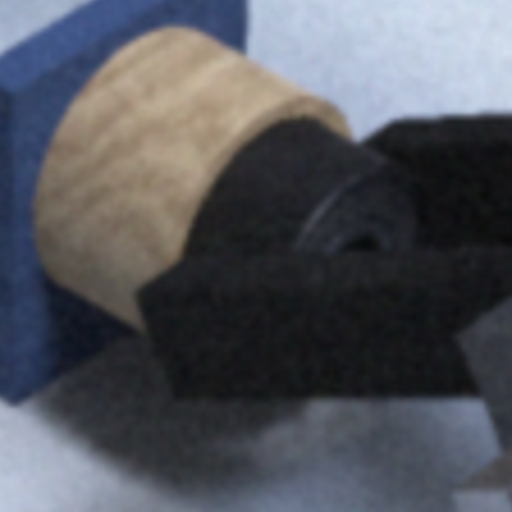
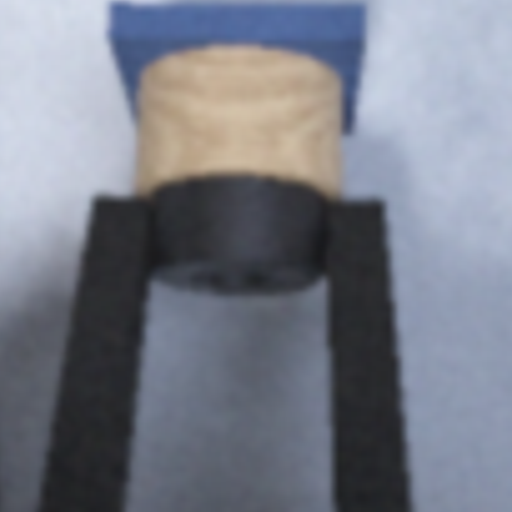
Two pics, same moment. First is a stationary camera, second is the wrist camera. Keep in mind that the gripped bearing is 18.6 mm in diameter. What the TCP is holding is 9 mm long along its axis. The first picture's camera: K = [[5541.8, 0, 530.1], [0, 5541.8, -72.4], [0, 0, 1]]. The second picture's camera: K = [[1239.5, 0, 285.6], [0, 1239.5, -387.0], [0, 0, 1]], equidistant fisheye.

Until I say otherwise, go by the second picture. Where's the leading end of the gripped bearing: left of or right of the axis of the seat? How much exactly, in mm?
0 mm

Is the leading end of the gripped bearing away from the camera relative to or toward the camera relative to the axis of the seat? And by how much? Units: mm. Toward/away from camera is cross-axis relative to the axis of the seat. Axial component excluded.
0 mm
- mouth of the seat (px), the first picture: [261, 229]
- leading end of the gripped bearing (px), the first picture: [263, 227]
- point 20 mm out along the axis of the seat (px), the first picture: [458, 337]
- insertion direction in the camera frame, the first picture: [-0.77, -0.38, 0.51]
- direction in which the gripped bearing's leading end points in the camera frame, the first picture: [-0.77, -0.38, 0.51]
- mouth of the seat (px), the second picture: [238, 199]
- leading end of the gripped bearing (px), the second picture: [238, 200]
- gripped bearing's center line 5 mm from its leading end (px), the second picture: [238, 243]
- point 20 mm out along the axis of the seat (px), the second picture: [235, 377]
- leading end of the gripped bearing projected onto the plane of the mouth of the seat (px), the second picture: [238, 198]
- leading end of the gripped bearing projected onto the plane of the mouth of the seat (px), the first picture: [261, 226]
